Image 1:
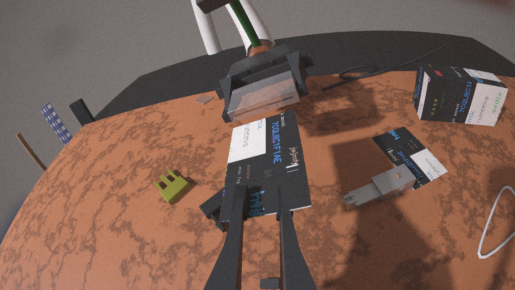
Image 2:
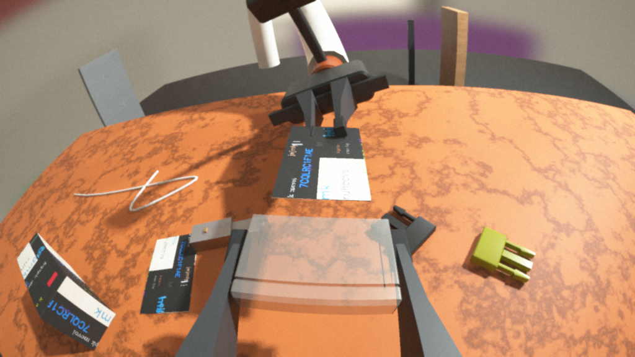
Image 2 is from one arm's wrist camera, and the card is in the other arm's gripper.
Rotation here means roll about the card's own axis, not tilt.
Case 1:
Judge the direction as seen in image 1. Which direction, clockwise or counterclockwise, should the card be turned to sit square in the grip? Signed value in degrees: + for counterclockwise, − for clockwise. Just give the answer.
-22
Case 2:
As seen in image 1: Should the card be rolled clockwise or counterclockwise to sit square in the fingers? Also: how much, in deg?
Clockwise, 22°
